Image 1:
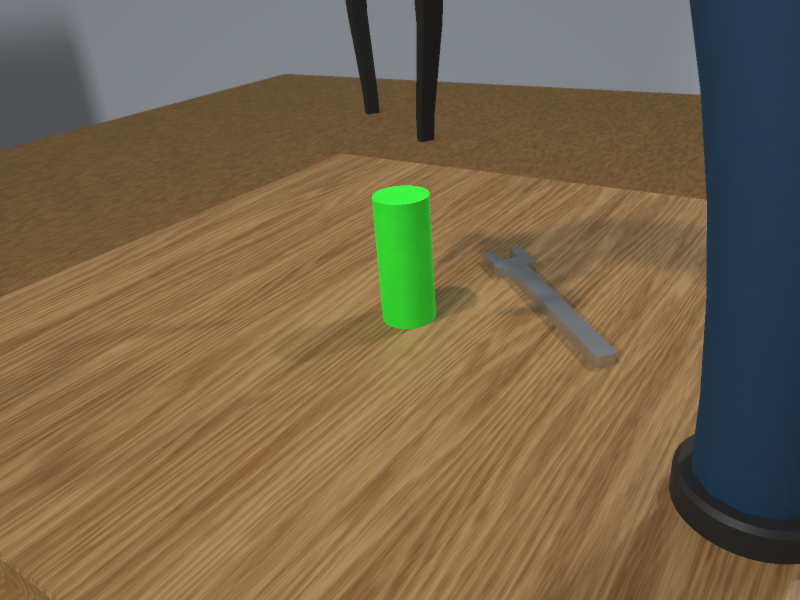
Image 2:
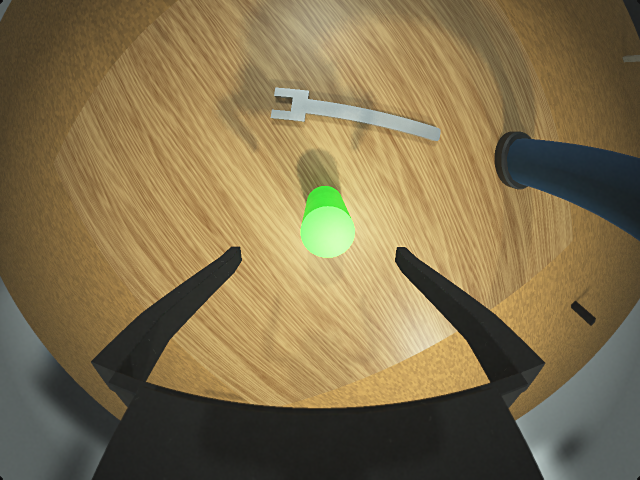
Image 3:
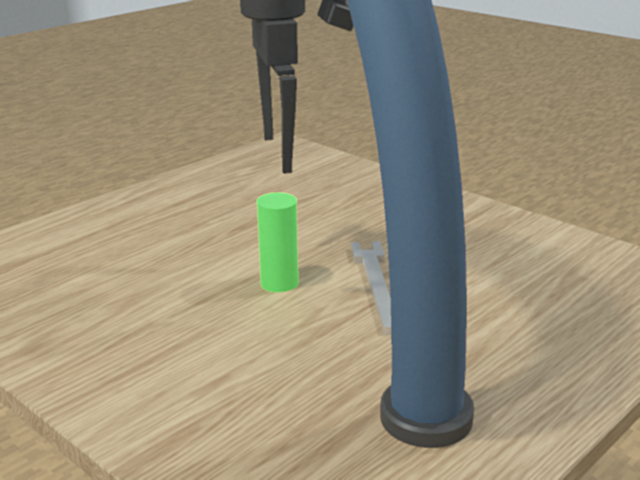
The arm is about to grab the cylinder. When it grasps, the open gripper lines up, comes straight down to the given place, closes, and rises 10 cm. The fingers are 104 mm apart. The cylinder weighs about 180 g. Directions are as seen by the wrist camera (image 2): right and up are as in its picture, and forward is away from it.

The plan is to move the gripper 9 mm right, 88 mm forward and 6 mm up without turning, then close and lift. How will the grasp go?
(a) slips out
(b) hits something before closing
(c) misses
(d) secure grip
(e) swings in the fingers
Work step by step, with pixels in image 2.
Open fingertips: (276, 243) and (378, 243)
Their height above the table: 82 mm
Way in: clear.
The fingers overlap it by 30 mm from their tips.
They meet a corner or a slope.
That's too steep for friction to hold.
Answer: a
